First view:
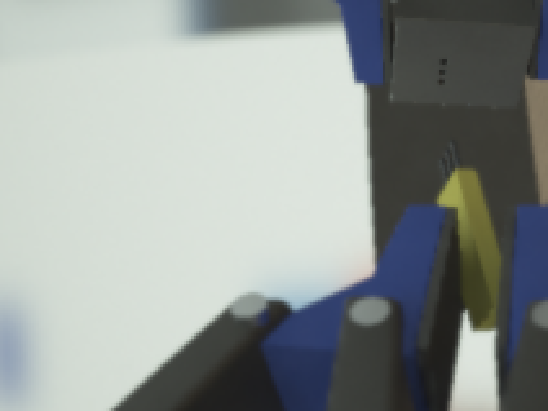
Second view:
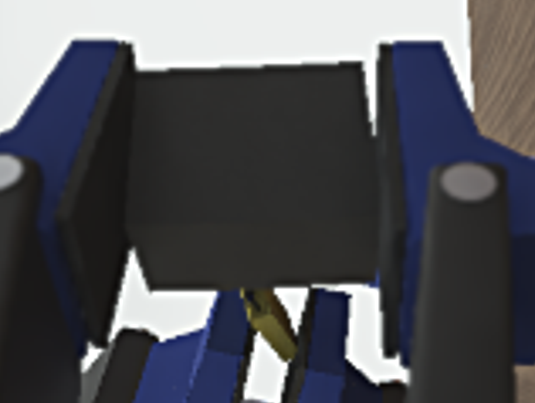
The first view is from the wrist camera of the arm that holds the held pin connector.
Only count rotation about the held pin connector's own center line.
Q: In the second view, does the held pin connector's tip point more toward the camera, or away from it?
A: toward
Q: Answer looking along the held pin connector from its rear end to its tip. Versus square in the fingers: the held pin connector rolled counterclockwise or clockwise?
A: clockwise
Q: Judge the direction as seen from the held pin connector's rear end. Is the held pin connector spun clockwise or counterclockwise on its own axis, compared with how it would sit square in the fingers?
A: clockwise
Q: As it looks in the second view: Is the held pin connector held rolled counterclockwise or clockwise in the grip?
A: counterclockwise
